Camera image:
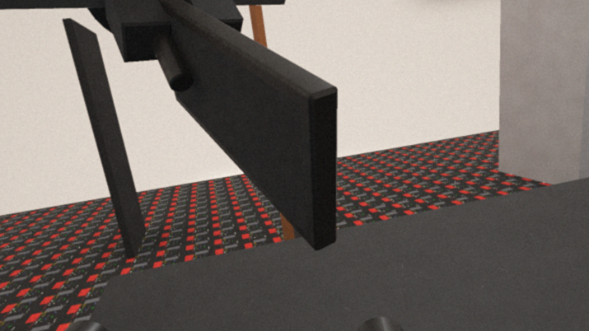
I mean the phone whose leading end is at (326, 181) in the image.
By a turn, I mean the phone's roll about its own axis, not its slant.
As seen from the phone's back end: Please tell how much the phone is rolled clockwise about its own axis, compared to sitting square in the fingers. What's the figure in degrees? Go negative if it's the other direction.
+8.8

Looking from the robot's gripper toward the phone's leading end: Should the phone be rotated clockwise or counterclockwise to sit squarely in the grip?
counterclockwise

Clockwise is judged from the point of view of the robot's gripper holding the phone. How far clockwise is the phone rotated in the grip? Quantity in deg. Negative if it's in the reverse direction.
+8.8

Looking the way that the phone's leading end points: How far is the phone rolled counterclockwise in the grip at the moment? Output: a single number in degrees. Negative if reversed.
-8.8
